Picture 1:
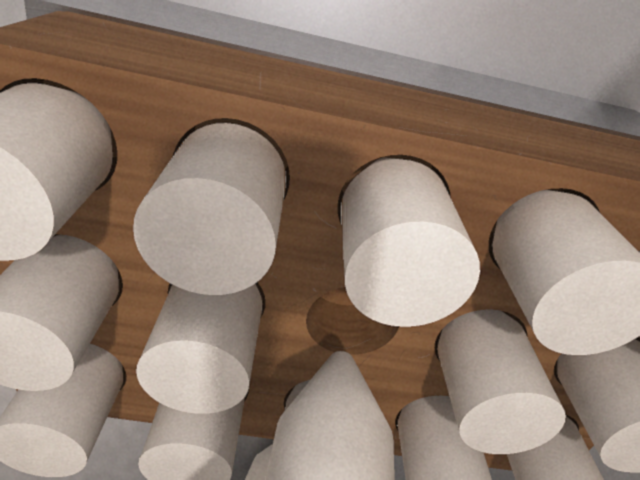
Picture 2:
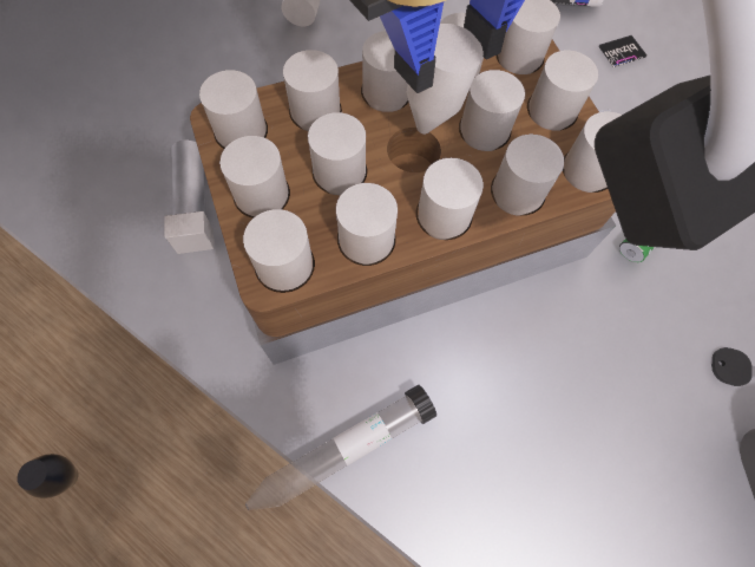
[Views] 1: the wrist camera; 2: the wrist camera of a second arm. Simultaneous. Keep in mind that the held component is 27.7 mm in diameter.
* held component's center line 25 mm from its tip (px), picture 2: (435, 94)

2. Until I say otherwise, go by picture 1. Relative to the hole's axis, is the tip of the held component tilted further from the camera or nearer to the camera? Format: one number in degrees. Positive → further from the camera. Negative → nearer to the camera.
4

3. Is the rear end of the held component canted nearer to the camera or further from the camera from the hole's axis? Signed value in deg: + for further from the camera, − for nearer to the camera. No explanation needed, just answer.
-4
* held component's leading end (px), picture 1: (341, 360)
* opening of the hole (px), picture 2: (414, 149)
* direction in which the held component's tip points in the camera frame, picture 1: [0.11, -0.50, 0.86]
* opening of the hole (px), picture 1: (353, 322)
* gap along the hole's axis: 15 mm
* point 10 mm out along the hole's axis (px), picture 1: (354, 346)

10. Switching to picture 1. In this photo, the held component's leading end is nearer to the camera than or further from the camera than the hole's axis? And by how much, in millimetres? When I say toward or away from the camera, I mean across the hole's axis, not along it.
1 mm nearer
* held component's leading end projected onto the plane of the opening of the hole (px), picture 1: (340, 321)
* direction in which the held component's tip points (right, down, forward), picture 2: [-0.15, 0.38, 0.91]
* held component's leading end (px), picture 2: (423, 128)
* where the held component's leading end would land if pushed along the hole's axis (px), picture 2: (420, 146)
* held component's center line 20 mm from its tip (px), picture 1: (335, 419)
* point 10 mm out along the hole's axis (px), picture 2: (415, 138)

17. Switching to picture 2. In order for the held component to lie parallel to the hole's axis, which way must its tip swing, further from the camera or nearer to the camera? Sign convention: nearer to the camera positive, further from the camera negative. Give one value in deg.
-1
